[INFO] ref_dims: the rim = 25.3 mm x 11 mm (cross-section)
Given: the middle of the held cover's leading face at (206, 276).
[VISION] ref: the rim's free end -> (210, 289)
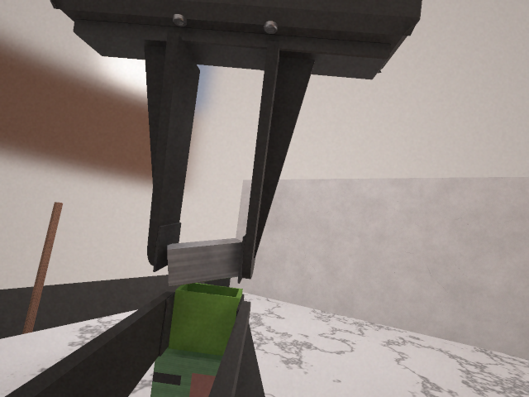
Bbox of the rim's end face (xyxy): [175, 281, 242, 298]
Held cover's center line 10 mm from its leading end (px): (205, 251)
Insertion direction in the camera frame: [-0.12, 0.99, -0.02]
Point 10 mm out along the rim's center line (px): (213, 265)
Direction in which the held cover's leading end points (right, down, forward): [0.04, 1.00, -0.02]
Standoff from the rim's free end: 5.2 mm
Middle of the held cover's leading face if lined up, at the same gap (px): (212, 276)
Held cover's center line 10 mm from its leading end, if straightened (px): (209, 252)
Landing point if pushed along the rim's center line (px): (204, 289)
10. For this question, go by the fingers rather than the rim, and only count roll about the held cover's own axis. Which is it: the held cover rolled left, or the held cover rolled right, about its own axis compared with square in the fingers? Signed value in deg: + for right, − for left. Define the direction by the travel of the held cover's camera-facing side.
24
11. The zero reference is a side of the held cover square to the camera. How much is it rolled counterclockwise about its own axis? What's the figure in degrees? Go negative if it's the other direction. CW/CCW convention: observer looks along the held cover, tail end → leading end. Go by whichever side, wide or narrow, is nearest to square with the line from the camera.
7
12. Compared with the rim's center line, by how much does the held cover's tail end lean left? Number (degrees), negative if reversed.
9
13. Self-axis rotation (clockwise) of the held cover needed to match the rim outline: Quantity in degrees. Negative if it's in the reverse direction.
23
